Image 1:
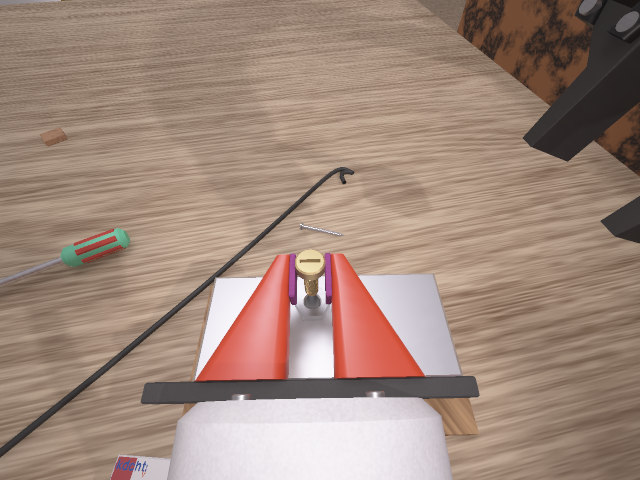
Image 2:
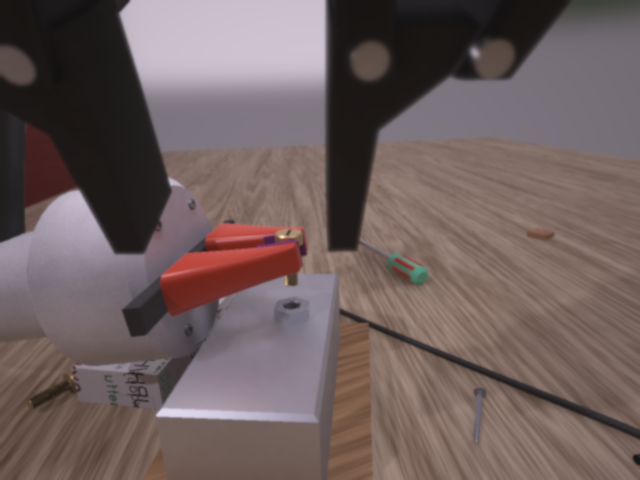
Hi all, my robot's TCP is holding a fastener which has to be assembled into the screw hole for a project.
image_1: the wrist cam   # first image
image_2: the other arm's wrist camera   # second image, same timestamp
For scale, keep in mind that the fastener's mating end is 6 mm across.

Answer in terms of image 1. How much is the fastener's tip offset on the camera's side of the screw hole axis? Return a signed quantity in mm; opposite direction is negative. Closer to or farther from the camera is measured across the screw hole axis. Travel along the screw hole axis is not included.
-0.4
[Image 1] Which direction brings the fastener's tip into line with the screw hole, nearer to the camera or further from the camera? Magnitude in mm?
Nearer, 0.4 mm
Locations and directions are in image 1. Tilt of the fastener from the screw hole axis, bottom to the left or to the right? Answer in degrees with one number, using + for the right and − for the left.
-0.1
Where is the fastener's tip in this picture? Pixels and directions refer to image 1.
(311, 290)
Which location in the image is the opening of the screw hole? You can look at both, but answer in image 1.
(312, 301)
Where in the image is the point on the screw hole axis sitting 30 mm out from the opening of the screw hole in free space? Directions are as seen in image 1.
(310, 265)
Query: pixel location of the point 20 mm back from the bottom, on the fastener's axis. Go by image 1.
(310, 265)
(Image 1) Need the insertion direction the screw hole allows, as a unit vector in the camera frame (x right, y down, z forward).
[0.01, 0.60, 0.80]
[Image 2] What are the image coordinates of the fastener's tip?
(291, 284)
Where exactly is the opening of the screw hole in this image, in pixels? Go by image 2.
(291, 304)
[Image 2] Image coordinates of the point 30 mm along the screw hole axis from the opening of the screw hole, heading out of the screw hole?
(287, 238)
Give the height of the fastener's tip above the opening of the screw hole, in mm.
9.8 mm
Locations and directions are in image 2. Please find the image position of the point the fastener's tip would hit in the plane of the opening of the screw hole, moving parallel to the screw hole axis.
(292, 304)
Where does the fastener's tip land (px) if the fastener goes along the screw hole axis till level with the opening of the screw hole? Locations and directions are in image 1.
(312, 300)
